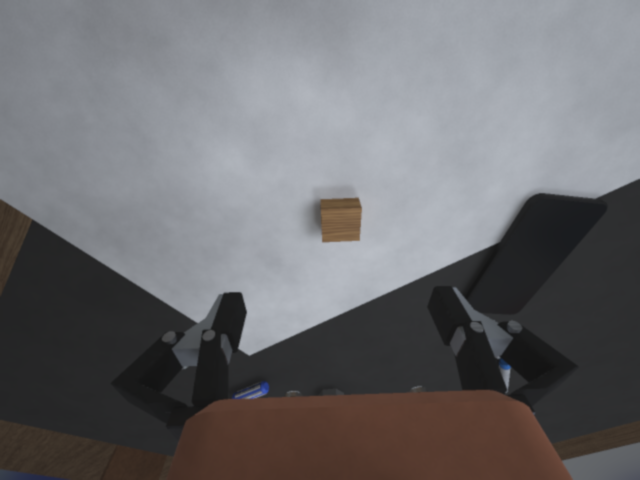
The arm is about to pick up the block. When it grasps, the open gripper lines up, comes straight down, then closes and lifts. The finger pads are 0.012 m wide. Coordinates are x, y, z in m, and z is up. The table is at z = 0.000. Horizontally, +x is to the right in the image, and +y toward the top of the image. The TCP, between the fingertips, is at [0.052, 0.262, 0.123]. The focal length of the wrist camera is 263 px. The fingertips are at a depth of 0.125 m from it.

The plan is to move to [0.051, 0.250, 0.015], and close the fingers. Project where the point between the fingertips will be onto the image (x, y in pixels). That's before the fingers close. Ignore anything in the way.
[325, 210]

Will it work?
Yes.

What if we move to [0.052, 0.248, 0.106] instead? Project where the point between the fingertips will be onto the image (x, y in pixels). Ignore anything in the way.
[334, 294]

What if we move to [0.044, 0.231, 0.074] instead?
[317, 276]

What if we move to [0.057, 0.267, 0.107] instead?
[345, 269]

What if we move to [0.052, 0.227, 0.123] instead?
[335, 342]

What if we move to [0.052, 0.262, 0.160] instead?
[346, 379]

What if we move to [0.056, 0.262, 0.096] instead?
[341, 263]

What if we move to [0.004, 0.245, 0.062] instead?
[259, 251]

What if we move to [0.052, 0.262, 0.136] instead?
[340, 323]
